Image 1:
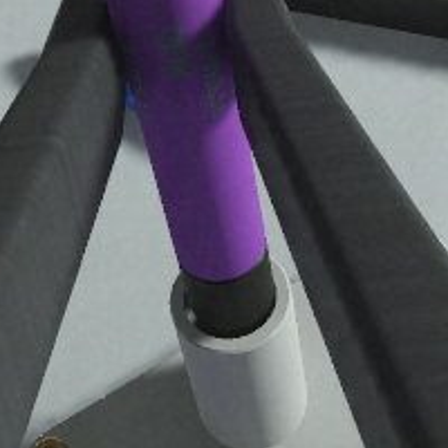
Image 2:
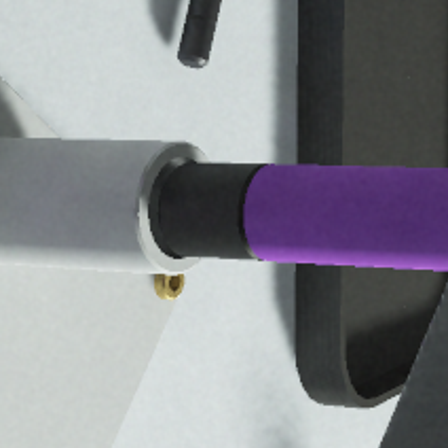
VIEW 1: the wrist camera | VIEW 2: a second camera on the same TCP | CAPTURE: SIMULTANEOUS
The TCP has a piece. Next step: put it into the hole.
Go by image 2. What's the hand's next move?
It's lined up and straight, so slide it straight in.
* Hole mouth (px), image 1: [229, 296]
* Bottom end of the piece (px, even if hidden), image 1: [231, 293]
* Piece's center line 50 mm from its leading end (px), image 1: [184, 84]
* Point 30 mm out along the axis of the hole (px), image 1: [204, 180]
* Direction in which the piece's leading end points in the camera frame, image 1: [0.15, 0.74, 0.66]
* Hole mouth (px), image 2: [181, 207]
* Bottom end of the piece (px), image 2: [184, 209]
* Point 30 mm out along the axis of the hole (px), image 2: [365, 215]
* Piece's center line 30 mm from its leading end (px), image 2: [367, 216]
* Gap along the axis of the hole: 0.2 mm
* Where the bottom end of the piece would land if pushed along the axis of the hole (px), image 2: [183, 208]
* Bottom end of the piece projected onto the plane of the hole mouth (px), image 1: [231, 294]
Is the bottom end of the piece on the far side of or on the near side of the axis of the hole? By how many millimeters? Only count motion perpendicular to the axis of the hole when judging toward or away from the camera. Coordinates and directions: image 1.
Far side, 0.2 mm
